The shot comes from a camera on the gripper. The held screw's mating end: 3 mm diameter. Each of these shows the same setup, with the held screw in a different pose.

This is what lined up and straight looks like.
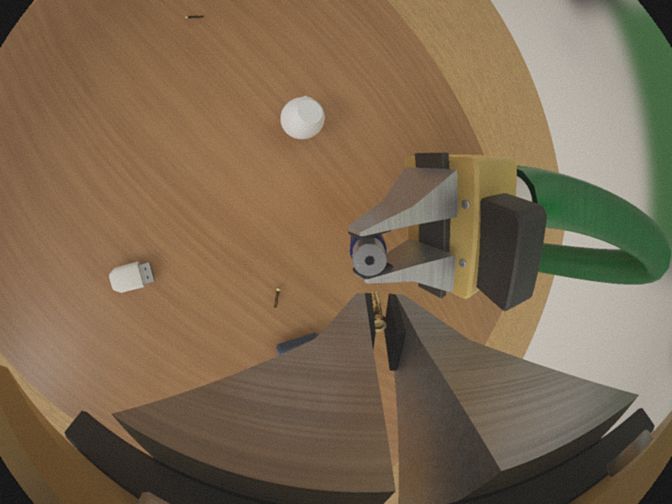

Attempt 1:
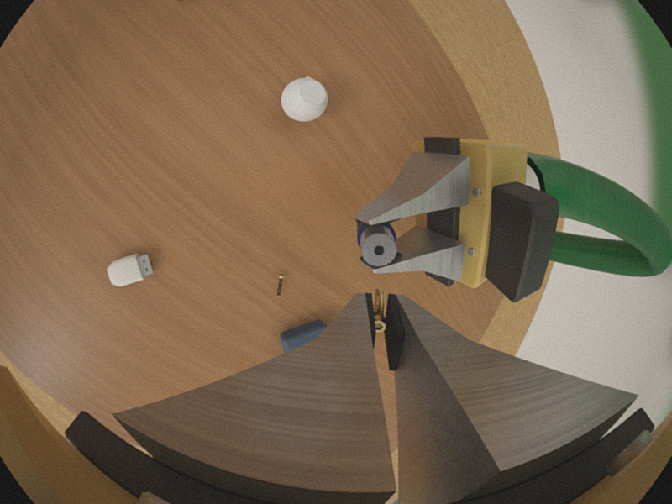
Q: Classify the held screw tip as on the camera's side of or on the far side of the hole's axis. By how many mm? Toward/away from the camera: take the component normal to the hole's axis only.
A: 2.4 mm to the far side
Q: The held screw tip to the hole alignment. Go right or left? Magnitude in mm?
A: 2.6 mm right
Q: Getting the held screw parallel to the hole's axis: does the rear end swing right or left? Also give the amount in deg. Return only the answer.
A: 6 degrees right
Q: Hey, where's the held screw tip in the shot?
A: (379, 291)

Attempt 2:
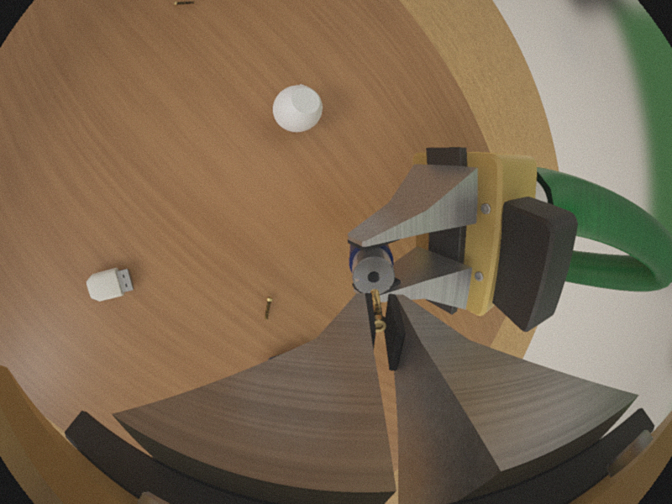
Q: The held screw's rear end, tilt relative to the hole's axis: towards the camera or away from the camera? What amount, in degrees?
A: 3 degrees away
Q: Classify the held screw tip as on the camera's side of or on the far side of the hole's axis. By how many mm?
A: 1.5 mm to the far side
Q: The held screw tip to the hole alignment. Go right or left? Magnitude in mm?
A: 0.4 mm right
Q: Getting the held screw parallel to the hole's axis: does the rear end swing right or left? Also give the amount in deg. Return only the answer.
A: 1 degree right
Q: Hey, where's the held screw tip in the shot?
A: (374, 292)

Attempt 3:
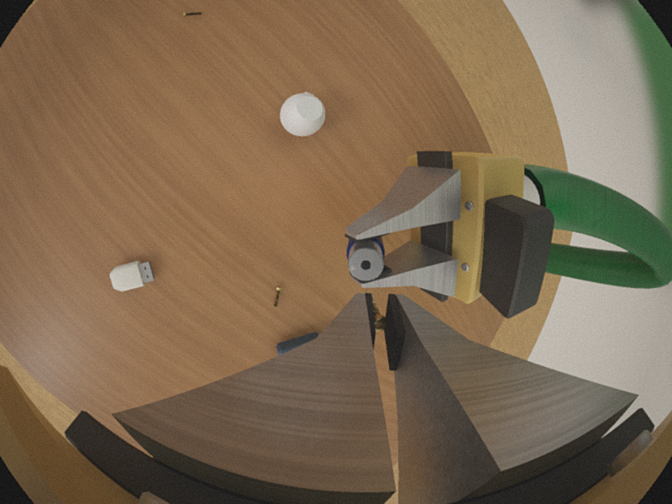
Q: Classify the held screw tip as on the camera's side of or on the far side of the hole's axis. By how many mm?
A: 1.1 mm to the camera's side
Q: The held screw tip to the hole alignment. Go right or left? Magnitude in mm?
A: 0.2 mm left
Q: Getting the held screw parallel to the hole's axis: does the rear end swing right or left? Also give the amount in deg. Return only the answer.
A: 12 degrees left
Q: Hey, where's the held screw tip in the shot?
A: (366, 293)

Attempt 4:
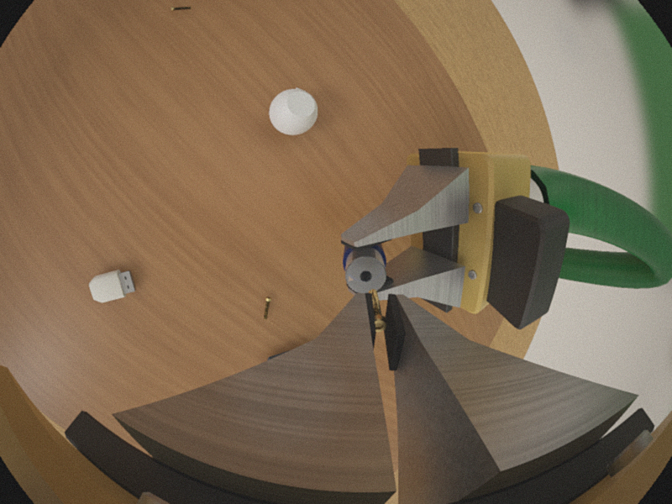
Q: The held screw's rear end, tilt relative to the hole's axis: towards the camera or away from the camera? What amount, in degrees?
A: 2 degrees away
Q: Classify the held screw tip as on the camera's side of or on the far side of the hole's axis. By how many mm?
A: 0.9 mm to the far side
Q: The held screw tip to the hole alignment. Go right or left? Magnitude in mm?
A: 1.8 mm left
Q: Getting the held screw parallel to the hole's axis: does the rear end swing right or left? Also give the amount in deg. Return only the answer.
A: 2 degrees left
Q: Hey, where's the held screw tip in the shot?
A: (372, 292)

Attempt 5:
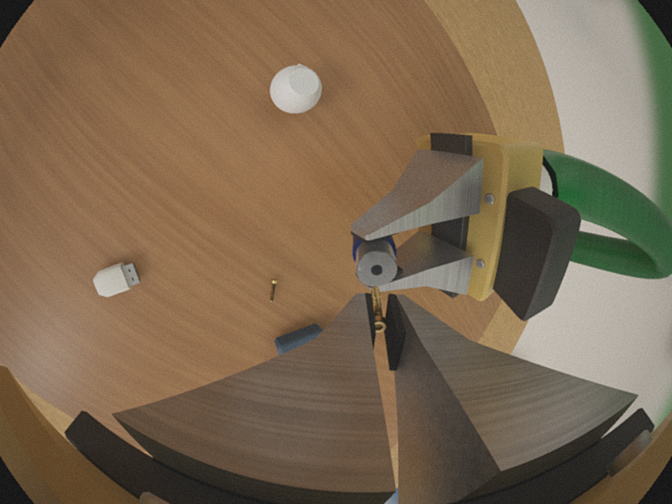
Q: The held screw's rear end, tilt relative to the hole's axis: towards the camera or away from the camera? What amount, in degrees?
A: 0 degrees
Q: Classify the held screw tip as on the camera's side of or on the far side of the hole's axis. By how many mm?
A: 0.4 mm to the far side
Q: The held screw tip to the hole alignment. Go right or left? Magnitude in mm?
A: 1.4 mm right
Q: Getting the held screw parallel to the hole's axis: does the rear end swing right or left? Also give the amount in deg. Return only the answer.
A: 0 degrees
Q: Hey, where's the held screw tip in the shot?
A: (374, 289)

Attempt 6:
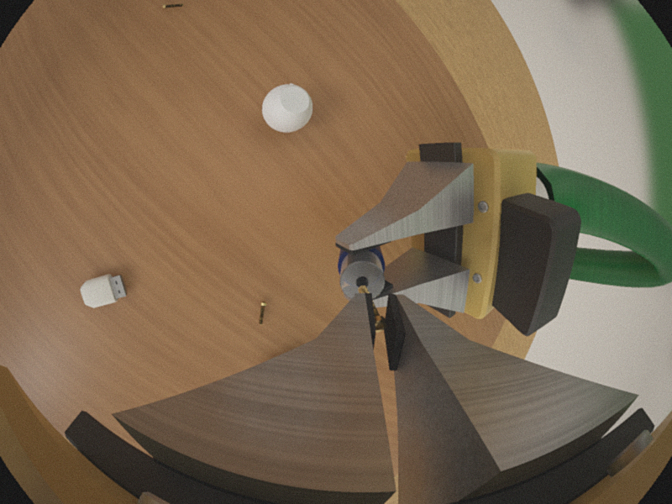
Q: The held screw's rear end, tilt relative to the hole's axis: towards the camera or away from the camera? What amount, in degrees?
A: 11 degrees away
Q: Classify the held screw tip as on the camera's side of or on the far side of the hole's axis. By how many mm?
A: 0.5 mm to the far side
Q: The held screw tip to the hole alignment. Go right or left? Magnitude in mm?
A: 0.1 mm right
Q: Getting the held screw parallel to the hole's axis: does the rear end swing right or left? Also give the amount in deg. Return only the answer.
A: 14 degrees left
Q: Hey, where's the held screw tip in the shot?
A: (362, 289)

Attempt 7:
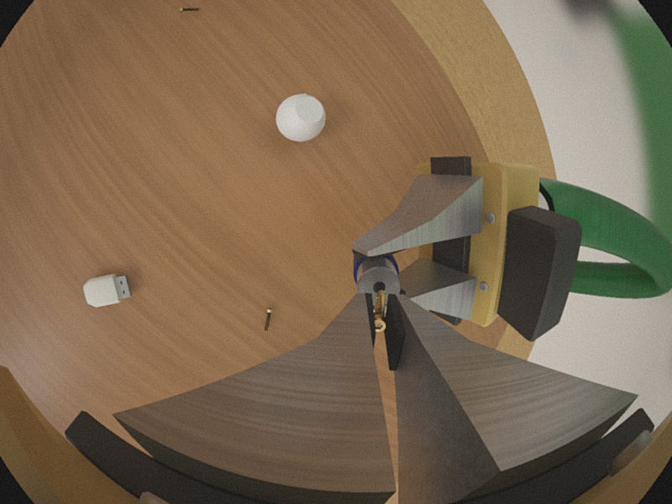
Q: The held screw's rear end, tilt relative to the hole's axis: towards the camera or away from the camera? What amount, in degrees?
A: 1 degree away
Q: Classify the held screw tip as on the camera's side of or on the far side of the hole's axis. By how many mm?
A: 0.1 mm to the far side
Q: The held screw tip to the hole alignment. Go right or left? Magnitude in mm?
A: 0.2 mm left
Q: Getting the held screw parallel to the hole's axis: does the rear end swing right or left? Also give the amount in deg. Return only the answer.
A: 9 degrees right
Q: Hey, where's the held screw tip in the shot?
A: (381, 294)
